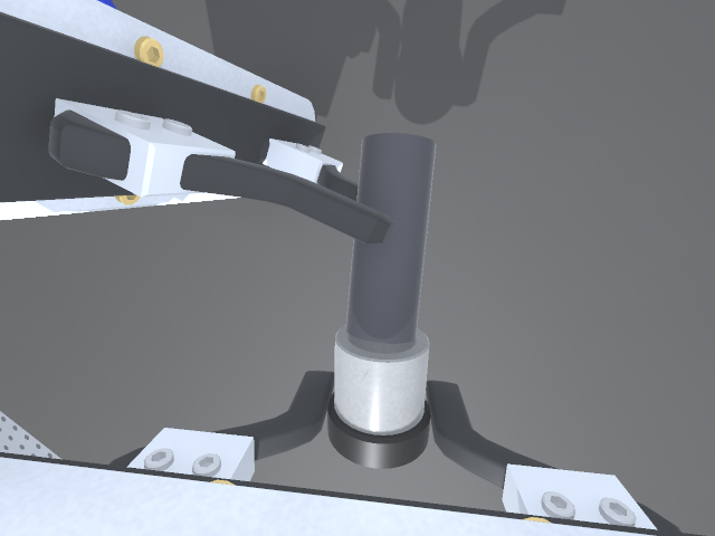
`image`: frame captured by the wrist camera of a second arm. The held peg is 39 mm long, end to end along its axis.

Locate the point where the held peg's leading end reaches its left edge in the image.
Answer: (345, 328)
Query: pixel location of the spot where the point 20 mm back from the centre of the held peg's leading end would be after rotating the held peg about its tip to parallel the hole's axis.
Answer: (384, 238)
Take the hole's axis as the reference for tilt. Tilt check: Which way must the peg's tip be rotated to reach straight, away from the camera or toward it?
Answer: The tip must be rotated 9° away from the camera.
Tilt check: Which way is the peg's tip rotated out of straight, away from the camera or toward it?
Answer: The tip is rotated 9° toward the camera.
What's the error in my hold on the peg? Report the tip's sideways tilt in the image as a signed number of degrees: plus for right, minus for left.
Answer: -3°
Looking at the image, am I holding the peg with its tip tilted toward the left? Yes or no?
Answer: Yes
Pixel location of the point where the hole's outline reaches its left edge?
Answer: (347, 334)
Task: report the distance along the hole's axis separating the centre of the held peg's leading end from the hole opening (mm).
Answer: 2
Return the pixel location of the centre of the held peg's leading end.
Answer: (380, 331)
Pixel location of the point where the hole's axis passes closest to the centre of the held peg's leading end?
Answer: (382, 328)
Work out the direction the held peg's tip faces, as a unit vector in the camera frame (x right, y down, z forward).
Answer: [-0.09, 0.99, 0.09]
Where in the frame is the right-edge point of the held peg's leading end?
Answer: (416, 335)
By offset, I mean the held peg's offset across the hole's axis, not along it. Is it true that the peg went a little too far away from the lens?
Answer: No
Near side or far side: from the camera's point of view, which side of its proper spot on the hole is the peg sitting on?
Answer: Near side
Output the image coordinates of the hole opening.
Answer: (381, 336)
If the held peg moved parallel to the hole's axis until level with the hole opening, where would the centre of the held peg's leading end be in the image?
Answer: (380, 340)
